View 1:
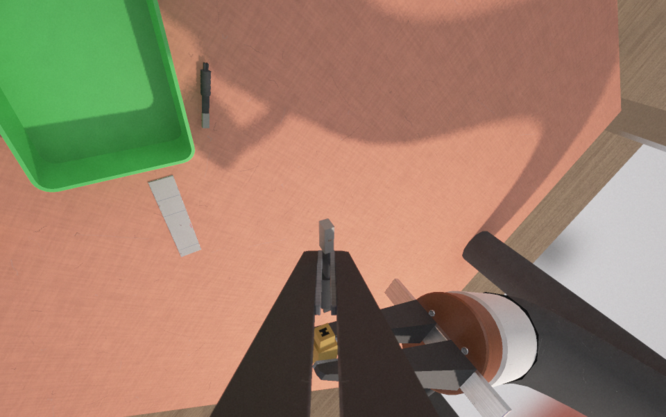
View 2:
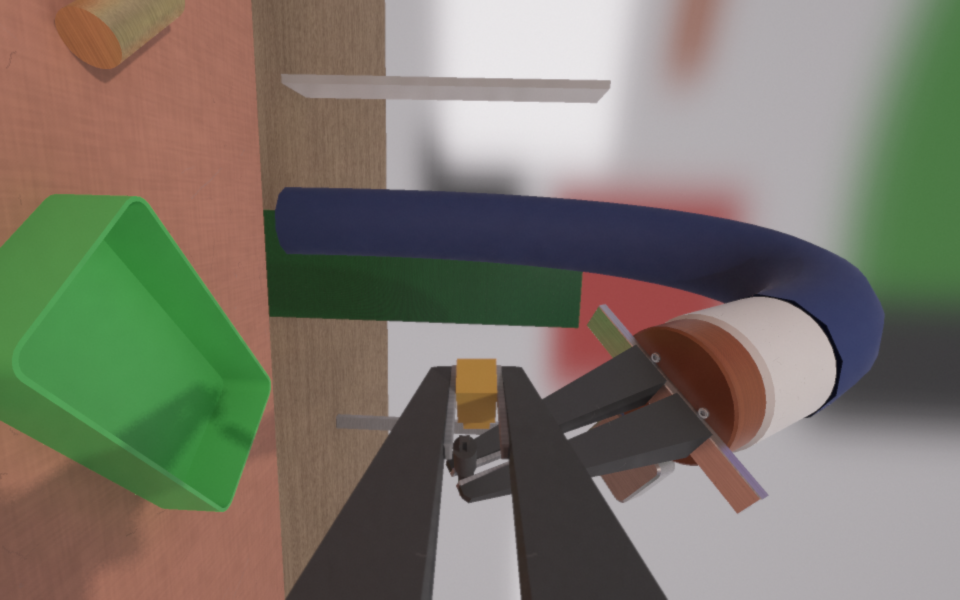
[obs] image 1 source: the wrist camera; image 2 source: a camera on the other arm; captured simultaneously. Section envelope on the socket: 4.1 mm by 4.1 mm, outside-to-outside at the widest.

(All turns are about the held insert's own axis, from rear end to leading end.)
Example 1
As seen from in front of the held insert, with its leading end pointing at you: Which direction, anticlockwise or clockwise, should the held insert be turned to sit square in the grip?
anticlockwise
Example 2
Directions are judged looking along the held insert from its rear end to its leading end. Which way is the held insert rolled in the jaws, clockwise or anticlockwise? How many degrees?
25.2° anticlockwise
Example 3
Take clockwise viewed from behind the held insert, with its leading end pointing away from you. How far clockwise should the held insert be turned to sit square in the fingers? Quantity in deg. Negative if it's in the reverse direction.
25.2
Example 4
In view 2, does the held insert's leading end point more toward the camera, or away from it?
toward
